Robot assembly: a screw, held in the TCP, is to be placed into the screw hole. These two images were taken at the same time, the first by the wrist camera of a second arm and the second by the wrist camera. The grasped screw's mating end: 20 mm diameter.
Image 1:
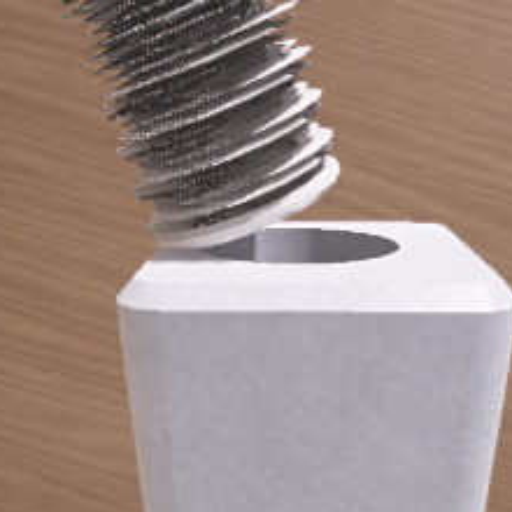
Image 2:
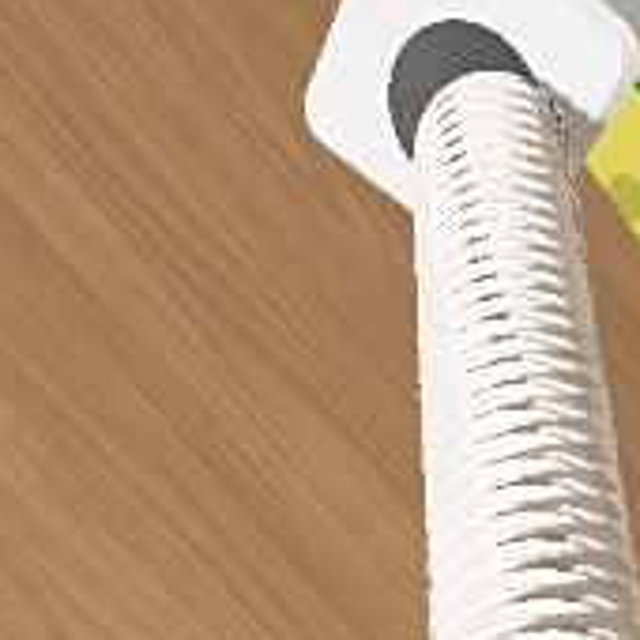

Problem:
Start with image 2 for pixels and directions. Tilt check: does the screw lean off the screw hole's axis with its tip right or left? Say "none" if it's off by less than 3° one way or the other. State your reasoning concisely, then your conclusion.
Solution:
Tip at (491, 152)
50 mm back along its center line: (516, 418)
If it were straight, that would be at (351, 381)
The difference has a component of 156.1 px right
At about 9.39 px/mm, that's 156.1 / 9.39 = 16.6 mm
Its back end leans asin(16.6 / 50) = 19° that way, so its tip points left
Final answer: left
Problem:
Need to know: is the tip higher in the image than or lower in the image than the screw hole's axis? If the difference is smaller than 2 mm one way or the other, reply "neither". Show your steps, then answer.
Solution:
Tip at (491, 152), screw hole at (465, 115)
Gap along the axis ≈ 3.2 mm
Pushed straight in, it lands at (498, 141)
Its miss has a component of 21.7 px down in the image
Scale that way ≈ 8.65 px/mm
Offset = 21.7 / 8.65 = 2.5 mm
Final answer: lower
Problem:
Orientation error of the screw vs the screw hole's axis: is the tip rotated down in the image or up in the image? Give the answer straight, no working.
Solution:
up
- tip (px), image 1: (247, 209)
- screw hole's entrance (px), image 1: (297, 244)
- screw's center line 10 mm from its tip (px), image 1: (207, 94)
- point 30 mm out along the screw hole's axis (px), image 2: (385, 236)
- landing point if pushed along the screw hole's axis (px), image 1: (248, 243)
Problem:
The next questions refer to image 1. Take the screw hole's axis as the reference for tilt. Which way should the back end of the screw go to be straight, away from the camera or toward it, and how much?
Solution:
Away from the camera, 7 degrees.
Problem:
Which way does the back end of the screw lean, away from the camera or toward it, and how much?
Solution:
Toward the camera, 7 degrees.
